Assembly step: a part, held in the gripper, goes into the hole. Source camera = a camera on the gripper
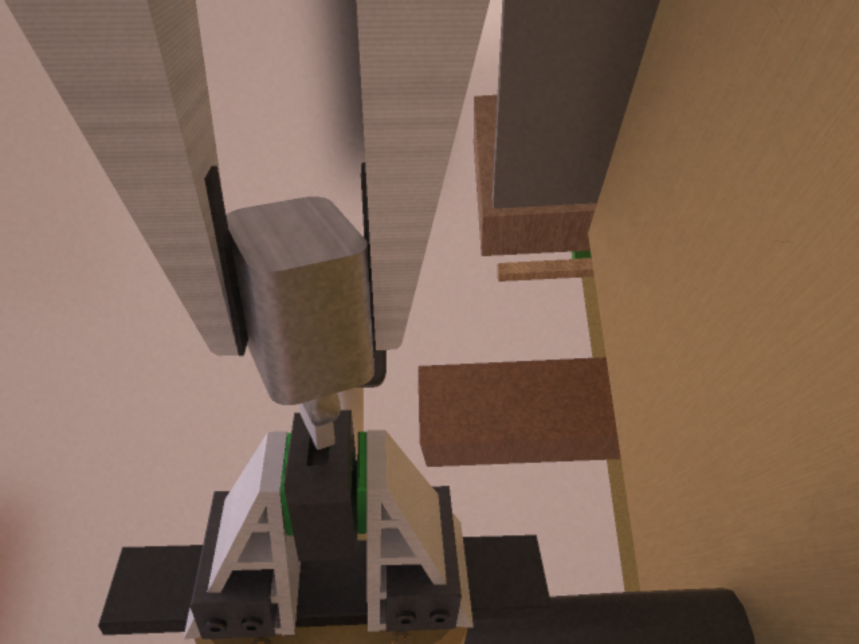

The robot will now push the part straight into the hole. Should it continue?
No. Twist the part 22° clockwise, as seen from its tail end. Then push it straight in.

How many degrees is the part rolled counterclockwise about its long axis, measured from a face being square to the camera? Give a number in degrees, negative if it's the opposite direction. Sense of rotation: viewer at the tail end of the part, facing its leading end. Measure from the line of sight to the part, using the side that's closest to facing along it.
+13

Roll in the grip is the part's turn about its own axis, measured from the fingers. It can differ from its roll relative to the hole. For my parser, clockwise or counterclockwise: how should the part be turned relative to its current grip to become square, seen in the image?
clockwise

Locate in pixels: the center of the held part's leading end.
[317, 429]

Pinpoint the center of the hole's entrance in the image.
[319, 443]

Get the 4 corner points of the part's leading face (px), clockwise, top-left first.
[300, 414], [317, 409], [334, 444], [317, 449]

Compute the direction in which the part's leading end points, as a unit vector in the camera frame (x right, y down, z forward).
[-0.01, 0.83, 0.56]

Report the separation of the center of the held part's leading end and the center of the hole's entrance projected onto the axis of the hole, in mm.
3.8 mm

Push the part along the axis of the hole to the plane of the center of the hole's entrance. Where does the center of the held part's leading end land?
[319, 442]

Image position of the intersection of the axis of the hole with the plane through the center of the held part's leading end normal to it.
[317, 429]
